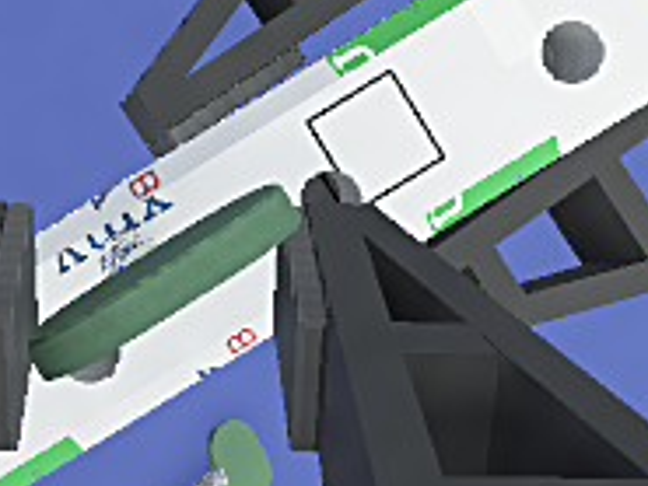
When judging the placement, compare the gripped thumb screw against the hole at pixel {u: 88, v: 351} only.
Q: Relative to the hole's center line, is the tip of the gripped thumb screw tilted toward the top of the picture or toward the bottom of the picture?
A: Down
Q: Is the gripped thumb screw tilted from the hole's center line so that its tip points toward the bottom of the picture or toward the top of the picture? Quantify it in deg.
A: Down, 2°
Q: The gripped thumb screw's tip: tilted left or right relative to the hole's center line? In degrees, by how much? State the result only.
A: Left, 6°
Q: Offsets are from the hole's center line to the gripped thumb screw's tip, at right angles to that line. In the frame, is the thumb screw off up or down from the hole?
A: up
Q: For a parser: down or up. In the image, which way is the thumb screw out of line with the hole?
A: up
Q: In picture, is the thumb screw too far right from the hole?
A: Yes
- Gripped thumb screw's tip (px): (126, 258)
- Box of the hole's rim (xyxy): [57, 320, 120, 382]
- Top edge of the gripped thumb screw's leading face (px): (126, 232)
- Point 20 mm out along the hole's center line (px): (75, 390)
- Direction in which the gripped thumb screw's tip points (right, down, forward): [-0.12, 0.01, 0.99]
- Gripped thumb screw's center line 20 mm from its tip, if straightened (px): (119, 279)
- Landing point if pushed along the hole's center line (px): (126, 258)
